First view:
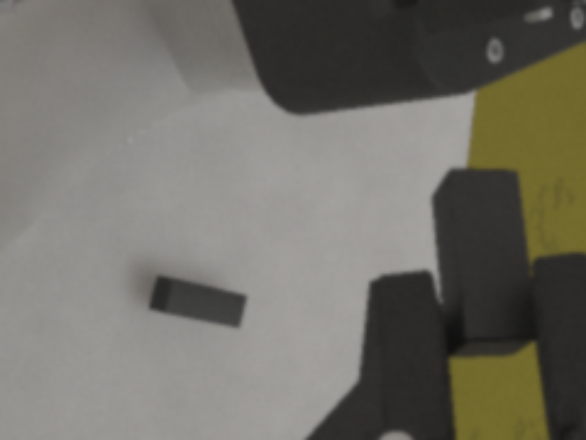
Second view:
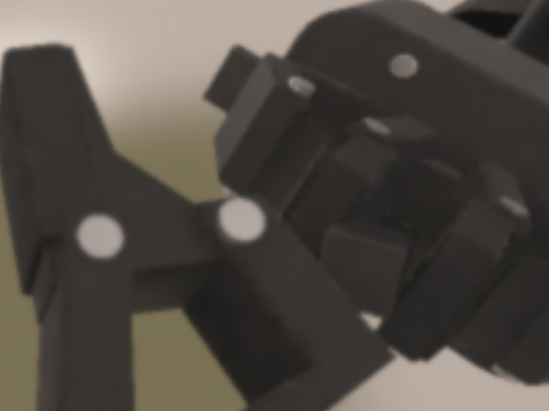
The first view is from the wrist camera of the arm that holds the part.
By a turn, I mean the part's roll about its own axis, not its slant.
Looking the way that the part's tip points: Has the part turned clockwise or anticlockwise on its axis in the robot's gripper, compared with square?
Clockwise
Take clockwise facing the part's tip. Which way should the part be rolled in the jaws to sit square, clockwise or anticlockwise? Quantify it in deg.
Clockwise, 20°
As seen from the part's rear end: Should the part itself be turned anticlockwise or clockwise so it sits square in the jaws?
Anticlockwise
